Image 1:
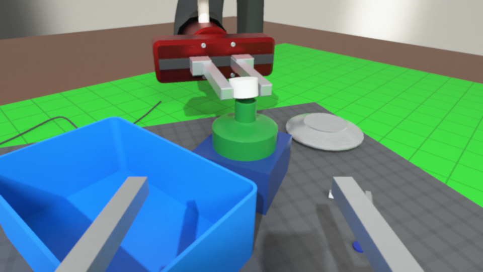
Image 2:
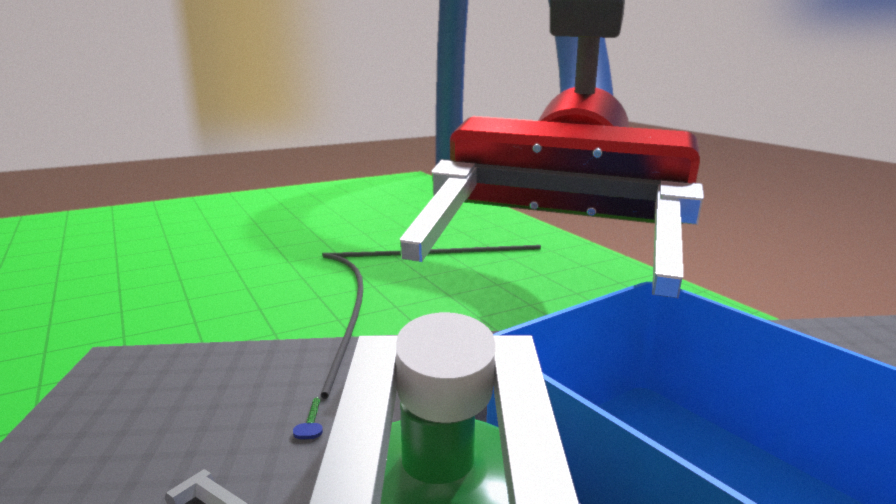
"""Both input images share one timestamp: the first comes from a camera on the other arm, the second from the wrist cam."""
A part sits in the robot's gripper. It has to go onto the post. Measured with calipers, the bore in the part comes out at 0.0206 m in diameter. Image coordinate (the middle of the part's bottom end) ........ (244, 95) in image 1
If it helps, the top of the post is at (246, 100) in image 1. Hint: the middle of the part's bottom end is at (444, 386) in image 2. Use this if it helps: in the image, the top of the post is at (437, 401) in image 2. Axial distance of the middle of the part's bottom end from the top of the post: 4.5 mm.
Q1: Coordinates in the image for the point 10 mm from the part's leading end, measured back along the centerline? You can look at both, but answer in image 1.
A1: (243, 84)

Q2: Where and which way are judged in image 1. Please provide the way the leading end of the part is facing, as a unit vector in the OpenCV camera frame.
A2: [0.05, 0.95, 0.31]

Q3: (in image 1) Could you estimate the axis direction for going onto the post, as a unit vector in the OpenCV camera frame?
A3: [-0.03, 0.87, 0.49]

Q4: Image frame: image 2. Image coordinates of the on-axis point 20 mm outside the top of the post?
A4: (437, 334)

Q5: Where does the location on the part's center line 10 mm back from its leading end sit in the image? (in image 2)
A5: (445, 358)

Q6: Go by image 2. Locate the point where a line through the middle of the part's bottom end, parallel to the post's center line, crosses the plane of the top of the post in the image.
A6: (444, 401)

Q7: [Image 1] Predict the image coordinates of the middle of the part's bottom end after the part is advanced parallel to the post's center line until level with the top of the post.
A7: (244, 100)

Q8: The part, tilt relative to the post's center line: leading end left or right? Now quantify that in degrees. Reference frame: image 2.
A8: 1° left

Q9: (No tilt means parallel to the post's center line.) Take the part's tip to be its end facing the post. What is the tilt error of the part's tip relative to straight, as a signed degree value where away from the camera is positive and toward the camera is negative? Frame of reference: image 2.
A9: +12°

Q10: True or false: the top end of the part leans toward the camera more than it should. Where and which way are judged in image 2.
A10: True

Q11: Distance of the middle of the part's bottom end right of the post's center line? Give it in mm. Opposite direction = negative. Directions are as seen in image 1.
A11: -1.8

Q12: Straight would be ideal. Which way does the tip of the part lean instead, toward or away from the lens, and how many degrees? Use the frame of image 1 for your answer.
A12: Toward the lens, 11°

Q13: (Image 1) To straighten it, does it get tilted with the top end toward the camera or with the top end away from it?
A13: Top toward
